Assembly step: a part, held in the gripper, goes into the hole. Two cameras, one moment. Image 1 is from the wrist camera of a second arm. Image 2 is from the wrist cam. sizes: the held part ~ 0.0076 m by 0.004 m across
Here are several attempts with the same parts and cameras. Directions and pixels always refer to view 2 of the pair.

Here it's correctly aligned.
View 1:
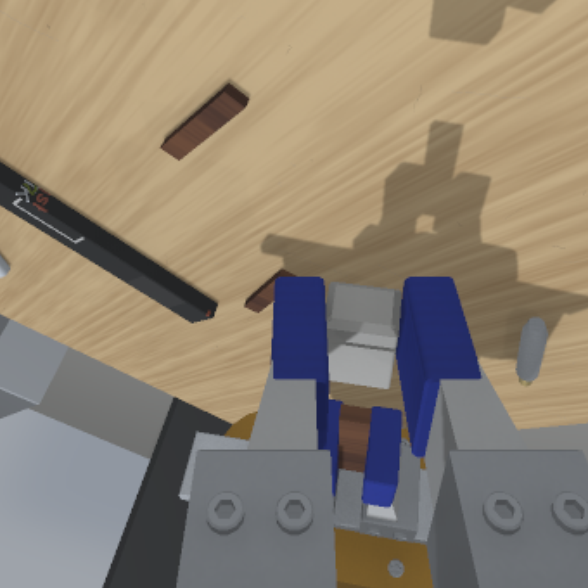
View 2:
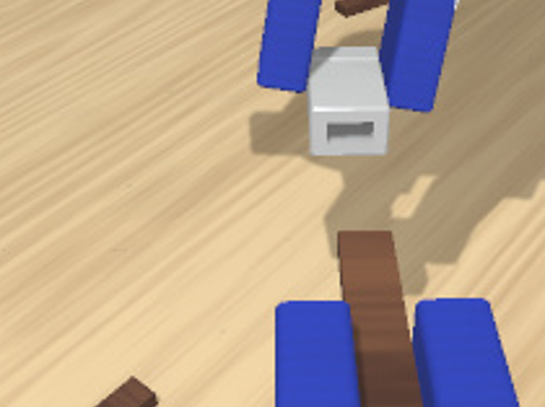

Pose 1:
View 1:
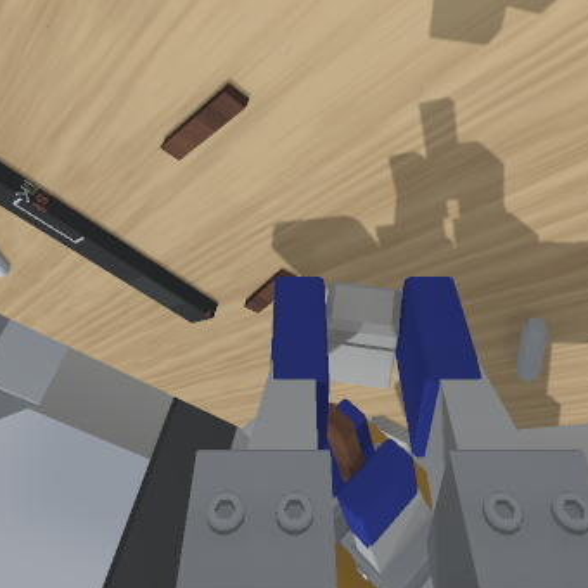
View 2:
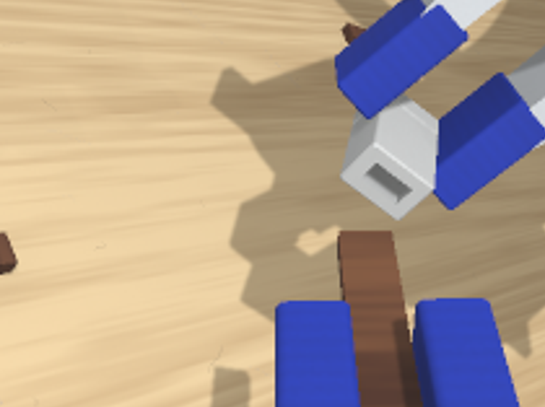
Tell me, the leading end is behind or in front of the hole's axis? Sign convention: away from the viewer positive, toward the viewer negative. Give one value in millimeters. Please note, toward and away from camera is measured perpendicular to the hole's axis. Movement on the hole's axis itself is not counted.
-5.3
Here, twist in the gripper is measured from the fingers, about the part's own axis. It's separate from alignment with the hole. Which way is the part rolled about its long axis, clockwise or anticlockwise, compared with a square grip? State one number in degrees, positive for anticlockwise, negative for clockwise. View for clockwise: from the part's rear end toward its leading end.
-1
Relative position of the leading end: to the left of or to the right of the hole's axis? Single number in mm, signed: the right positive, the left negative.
-1.9
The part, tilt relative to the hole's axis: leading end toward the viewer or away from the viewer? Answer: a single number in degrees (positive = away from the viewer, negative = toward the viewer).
-1

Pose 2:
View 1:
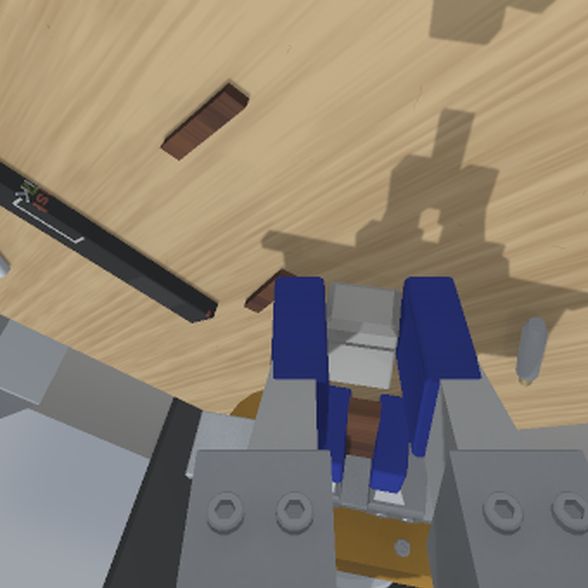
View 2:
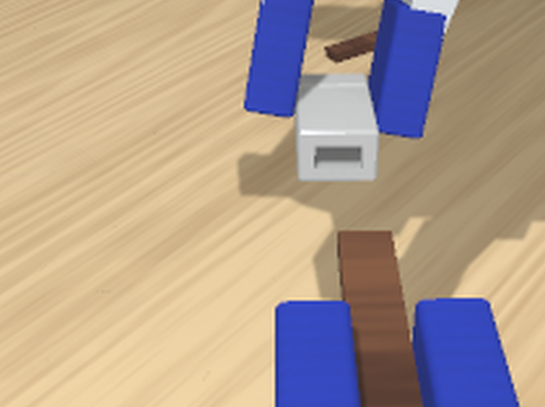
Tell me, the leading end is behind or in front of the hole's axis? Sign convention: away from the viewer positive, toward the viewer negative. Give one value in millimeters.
+0.4
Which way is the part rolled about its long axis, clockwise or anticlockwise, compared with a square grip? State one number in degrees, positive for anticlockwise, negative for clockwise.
0
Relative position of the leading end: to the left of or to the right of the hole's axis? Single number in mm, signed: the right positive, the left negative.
+2.0
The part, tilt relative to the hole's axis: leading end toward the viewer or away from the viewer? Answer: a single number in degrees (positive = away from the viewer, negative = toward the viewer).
-4

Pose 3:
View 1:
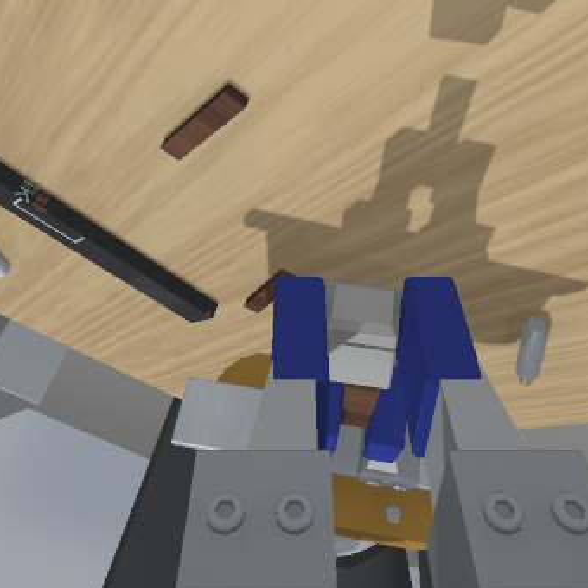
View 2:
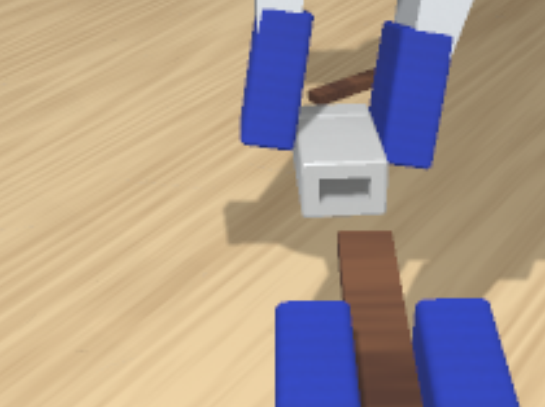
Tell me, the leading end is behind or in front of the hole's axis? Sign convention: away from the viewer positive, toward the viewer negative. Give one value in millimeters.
+2.0
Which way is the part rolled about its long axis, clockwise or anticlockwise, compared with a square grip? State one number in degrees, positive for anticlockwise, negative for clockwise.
0
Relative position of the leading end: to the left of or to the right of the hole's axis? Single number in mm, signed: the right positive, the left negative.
+0.9
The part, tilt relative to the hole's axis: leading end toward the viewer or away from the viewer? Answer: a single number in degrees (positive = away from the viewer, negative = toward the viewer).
-7

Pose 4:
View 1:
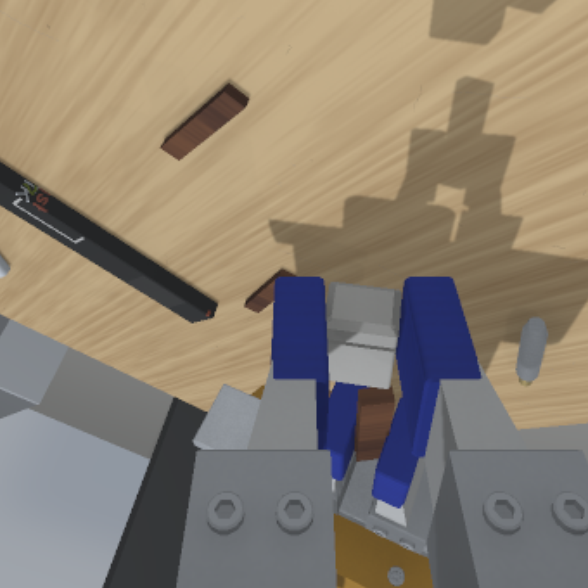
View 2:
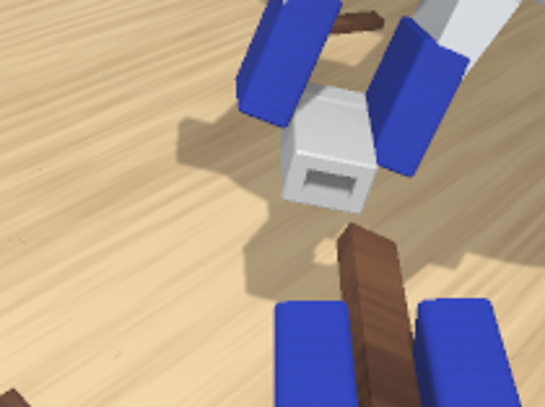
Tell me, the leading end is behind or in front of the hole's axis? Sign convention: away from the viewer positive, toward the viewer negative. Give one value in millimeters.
+0.9
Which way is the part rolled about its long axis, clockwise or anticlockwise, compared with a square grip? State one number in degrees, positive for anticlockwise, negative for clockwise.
-30
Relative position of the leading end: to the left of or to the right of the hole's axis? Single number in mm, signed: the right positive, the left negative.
+4.5
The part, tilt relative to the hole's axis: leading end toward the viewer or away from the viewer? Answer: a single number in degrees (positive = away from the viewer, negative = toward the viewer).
0

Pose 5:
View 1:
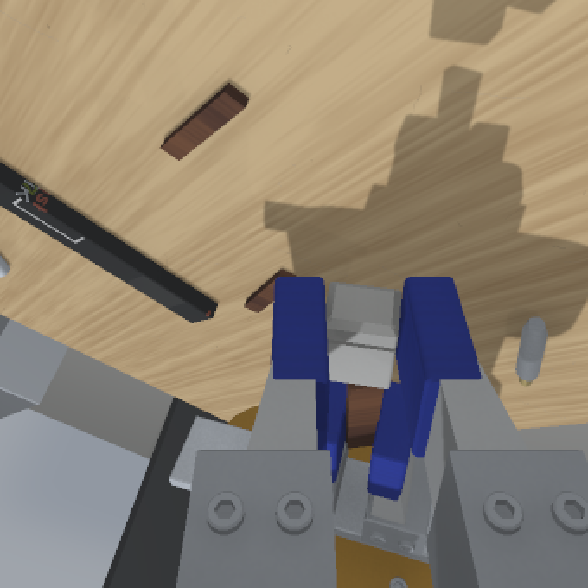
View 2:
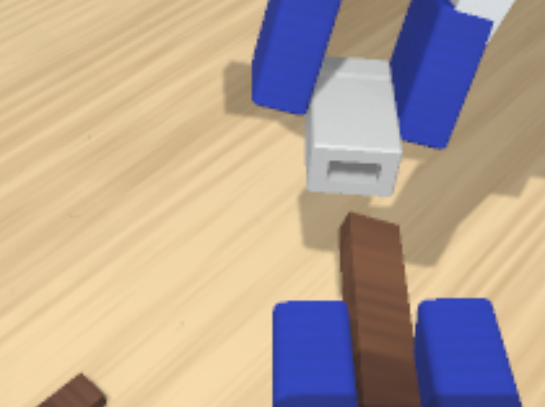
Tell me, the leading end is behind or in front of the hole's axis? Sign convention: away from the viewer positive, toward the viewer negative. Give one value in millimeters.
+1.4
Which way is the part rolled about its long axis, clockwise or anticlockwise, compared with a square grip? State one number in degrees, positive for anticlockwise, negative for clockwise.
-22
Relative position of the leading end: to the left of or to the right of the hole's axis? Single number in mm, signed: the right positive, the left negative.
+1.4
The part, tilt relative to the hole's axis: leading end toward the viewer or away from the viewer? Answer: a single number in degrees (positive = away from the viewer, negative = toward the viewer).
0
